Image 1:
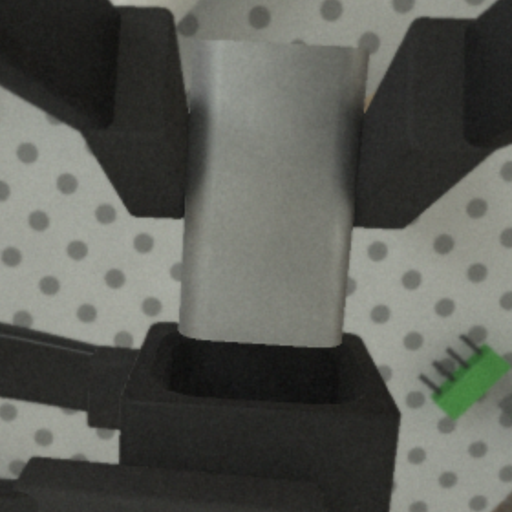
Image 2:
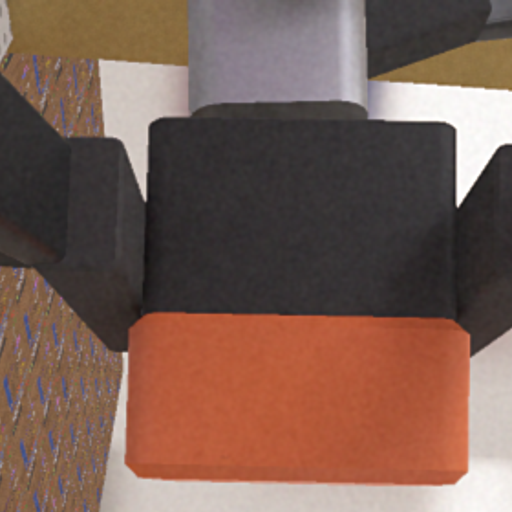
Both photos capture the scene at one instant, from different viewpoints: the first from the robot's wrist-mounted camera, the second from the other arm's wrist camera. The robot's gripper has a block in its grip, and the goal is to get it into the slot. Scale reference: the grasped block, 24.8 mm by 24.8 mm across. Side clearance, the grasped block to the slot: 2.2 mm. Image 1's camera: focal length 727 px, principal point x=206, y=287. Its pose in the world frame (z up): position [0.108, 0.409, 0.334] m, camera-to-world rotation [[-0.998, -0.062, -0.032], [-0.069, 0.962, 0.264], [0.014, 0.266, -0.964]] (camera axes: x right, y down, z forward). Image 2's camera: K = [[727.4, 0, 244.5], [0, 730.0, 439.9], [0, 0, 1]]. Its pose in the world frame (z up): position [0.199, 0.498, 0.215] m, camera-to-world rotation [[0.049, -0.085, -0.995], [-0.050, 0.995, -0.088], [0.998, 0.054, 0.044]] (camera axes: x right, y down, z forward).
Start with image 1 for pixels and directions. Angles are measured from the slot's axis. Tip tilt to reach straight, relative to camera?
2° away from the camera.
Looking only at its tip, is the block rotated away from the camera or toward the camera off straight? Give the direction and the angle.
Toward the camera, 2°
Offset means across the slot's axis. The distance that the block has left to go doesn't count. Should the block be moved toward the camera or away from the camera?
toward the camera
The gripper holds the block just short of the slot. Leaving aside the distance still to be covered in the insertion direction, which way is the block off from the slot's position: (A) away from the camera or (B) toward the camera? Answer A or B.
A
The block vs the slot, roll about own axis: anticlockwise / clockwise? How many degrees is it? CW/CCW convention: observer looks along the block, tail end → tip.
0°
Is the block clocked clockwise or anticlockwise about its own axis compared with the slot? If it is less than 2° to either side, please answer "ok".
ok
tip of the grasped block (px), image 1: x=258, y=323
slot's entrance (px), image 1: x=257, y=361
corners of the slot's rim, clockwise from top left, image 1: x=174, y=329, x=337, y=338, x=363, y=402, x=155, y=389
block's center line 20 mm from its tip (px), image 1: x=267, y=199
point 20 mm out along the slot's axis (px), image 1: x=265, y=238
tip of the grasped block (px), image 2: x=276, y=146
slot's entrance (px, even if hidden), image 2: x=295, y=183
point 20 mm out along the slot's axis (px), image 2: x=297, y=53
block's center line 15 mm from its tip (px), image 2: x=274, y=49
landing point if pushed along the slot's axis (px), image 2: x=276, y=182
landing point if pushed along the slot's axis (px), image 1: x=256, y=355
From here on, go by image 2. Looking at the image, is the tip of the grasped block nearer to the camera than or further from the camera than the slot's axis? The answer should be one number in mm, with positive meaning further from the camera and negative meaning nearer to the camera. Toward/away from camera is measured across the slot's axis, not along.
0
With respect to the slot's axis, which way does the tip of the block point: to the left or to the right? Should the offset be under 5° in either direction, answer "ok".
ok
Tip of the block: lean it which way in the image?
Left
